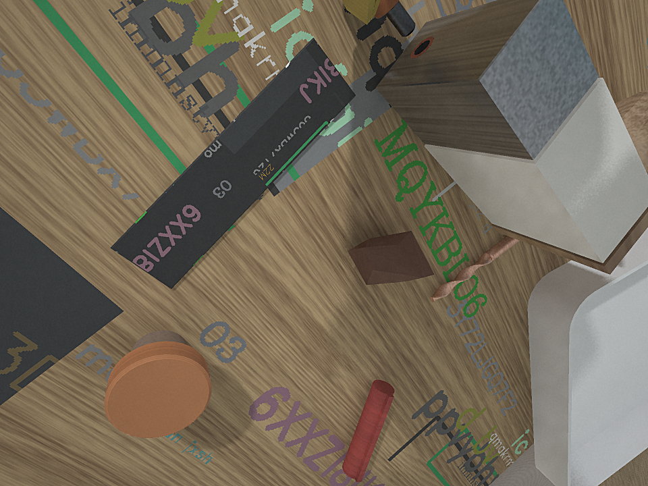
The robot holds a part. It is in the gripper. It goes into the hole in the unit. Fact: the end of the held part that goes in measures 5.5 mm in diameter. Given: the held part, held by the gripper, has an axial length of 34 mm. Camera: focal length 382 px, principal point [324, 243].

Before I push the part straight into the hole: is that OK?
Yes. It's lined up and straight, so guide it straight in.
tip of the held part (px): [410, 31]
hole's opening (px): [421, 47]
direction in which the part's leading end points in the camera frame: [0.70, 0.52, 0.49]
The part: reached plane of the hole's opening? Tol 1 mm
no
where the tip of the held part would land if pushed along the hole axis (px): [421, 47]
